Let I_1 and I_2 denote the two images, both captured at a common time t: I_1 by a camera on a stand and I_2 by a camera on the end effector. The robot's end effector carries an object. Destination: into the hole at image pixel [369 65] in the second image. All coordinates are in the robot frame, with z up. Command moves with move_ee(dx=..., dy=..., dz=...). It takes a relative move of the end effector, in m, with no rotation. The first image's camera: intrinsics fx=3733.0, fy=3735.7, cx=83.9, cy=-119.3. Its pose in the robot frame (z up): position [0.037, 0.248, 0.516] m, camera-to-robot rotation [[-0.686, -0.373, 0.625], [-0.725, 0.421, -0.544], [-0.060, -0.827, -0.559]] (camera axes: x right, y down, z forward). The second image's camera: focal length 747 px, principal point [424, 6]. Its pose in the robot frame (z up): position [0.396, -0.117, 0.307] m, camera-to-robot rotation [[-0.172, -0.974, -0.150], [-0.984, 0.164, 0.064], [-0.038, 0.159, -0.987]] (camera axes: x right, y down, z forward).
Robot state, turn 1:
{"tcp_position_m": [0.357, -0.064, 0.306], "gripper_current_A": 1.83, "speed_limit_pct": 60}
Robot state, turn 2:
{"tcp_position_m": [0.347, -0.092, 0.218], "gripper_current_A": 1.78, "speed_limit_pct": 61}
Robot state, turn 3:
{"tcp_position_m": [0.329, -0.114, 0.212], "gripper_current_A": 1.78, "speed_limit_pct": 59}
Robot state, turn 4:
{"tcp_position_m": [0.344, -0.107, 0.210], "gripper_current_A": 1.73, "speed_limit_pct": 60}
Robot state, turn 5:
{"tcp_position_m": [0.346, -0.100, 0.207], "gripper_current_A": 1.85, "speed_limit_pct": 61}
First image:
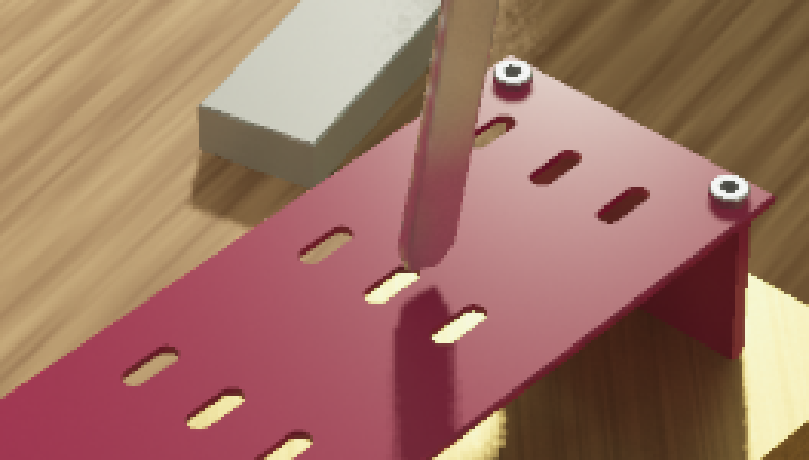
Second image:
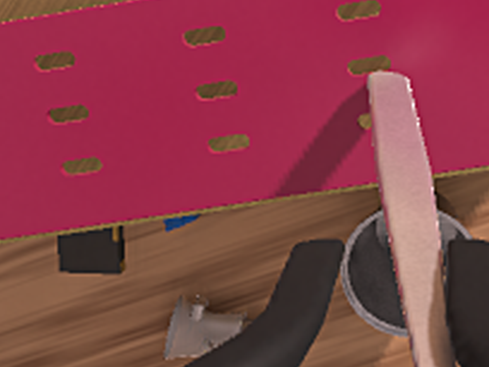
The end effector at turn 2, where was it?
[0.347, -0.092, 0.218]
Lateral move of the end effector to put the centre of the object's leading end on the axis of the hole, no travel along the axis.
move_ee(dx=0.003, dy=0.005, dz=0.000)
